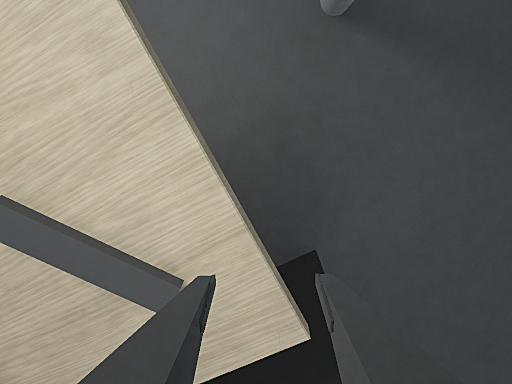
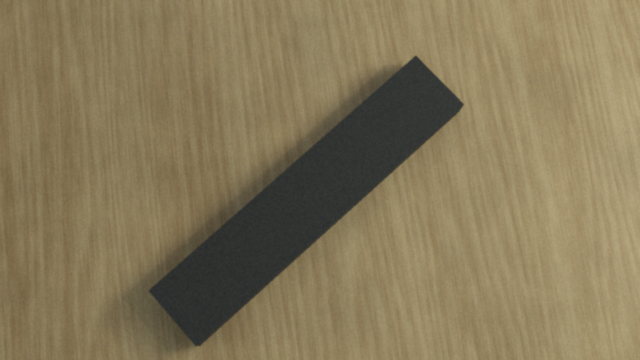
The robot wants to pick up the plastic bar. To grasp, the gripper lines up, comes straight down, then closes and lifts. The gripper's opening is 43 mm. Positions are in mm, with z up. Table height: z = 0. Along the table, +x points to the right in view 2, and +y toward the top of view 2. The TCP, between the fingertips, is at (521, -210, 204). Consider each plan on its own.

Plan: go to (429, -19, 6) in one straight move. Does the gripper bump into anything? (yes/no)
yes

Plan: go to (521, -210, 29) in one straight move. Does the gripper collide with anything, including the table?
No.

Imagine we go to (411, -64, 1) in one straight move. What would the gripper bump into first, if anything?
The plastic bar
